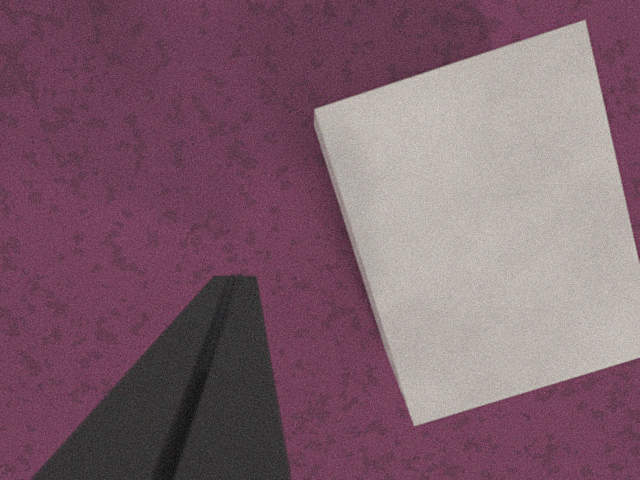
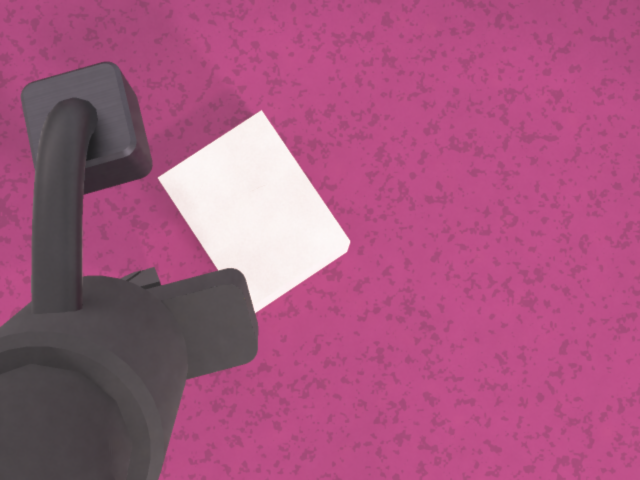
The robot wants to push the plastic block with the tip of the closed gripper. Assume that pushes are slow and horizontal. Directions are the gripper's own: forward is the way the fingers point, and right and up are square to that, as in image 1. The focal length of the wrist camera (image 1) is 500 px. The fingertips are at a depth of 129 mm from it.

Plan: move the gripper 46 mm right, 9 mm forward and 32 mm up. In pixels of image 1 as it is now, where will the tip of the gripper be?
(422, 171)

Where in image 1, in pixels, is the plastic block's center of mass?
(461, 222)

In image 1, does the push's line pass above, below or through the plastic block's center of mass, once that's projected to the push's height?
Above it

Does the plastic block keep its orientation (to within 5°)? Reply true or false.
false

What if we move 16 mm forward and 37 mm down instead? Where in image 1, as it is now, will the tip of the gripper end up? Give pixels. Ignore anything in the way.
(250, 373)

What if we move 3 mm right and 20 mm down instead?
(252, 363)
